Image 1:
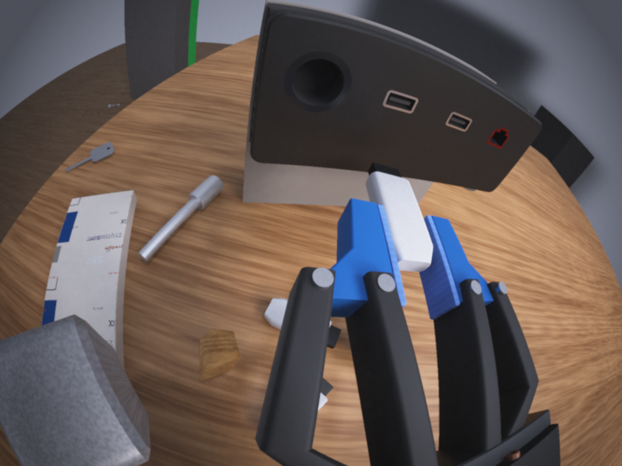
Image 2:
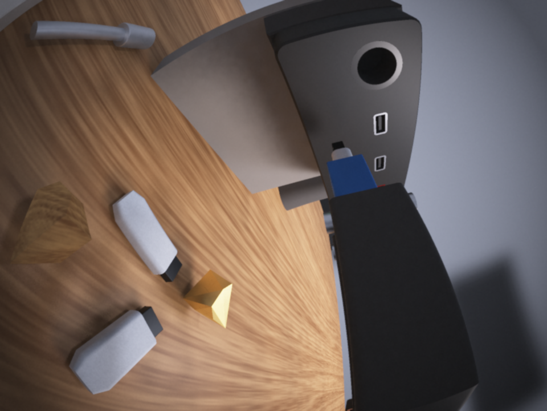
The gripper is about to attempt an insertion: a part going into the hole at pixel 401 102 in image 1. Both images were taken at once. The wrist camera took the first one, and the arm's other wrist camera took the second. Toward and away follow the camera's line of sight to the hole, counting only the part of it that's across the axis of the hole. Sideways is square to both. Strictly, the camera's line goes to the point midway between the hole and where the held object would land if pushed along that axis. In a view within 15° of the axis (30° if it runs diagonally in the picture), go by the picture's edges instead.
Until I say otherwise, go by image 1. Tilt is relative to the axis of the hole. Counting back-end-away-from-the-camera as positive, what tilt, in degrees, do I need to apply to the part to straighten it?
6 degrees

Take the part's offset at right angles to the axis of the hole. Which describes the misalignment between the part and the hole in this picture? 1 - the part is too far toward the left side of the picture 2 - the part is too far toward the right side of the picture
1

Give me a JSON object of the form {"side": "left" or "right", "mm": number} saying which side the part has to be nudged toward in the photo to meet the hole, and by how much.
{"side": "right", "mm": 21.5}

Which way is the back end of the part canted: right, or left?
It's canted left.

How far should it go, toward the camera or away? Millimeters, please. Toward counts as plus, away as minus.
+14.0 mm

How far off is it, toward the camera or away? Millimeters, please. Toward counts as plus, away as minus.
-14.0 mm

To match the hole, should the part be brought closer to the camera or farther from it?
Closer
